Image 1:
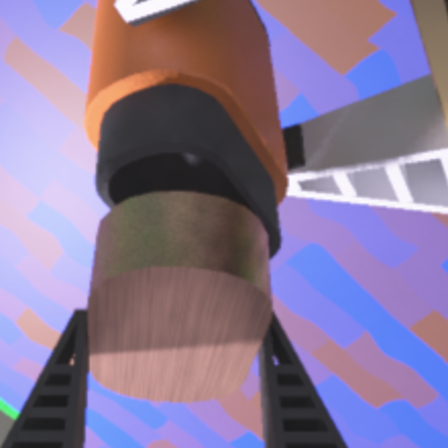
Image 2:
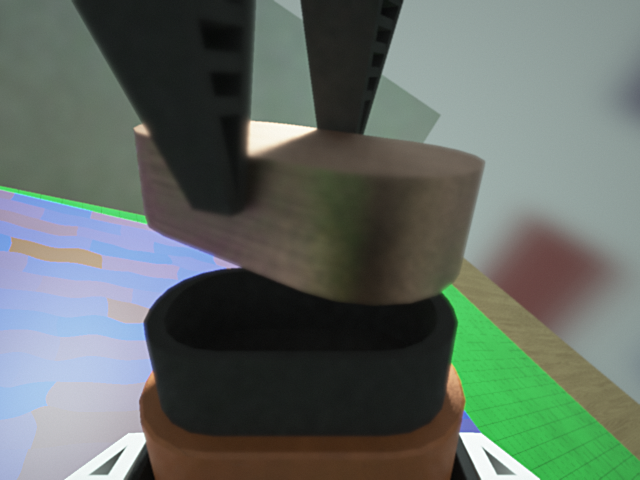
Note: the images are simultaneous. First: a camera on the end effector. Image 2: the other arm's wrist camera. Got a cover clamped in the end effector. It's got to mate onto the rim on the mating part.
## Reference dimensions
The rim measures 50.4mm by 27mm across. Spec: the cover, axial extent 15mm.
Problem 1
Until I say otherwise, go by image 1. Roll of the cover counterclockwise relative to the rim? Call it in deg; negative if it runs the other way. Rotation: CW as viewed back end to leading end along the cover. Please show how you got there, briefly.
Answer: Across its leading end, its midline runs from [97, 271] to [253, 282]
Matched to the rim, that would run from [109, 293] to [248, 258]
So it's rolled about 33° clockwise
=> -33
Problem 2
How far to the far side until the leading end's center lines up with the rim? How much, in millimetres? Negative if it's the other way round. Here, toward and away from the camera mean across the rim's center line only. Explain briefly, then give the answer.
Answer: Image 1: leading end at [175, 276], rim at [194, 218]
Image 2: leading end at [292, 229], rim at [302, 304]
Let g be the gap along the axis, d the offset away from image 1's camera, and s the offset to the right in image 1
s ≈ -4.0 mm
In image 1 it looks 11.6 mm out along the axis: 0.83 g + 0.56 d + 0.01 s = 11.6
In image 2 it looks -1.4 mm across the axis (right is positive): -0.87 d - 0.5 s = -1.4
Solving: g = 11.4 mm, d = 3.9 mm
=> -3.9
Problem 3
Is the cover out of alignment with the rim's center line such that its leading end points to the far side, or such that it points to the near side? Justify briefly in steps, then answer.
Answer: If it were straight, the cover would be seen about 61° from end-on
It's seen about 58° from end-on
Its back end leans 61 - 58 = 3° to the near side, so its leading end points to the far side
=> far side
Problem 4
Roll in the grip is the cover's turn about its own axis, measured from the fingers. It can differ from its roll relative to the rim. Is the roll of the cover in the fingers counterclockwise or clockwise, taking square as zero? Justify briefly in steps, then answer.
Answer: Across its leading end, its midline runs from [97, 271] to [253, 282]
Square in the fingers, that would run from [97, 274] to [254, 279]
So it's rolled about 5° clockwise
=> clockwise
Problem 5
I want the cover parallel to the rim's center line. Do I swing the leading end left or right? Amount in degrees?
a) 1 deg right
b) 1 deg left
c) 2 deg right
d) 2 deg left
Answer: d
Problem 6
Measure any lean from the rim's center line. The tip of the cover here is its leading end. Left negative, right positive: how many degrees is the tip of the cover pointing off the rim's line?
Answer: 2°
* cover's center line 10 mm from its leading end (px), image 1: [173, 322]
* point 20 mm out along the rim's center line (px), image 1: [196, 307]
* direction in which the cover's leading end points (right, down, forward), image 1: [0.04, -0.76, 0.64]
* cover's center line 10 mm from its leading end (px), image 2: [294, 171]
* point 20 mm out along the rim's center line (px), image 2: [299, 188]
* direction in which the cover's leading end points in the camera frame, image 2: [-0.06, 0.92, 0.38]
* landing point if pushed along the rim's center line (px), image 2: [294, 288]
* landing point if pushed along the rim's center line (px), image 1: [175, 229]
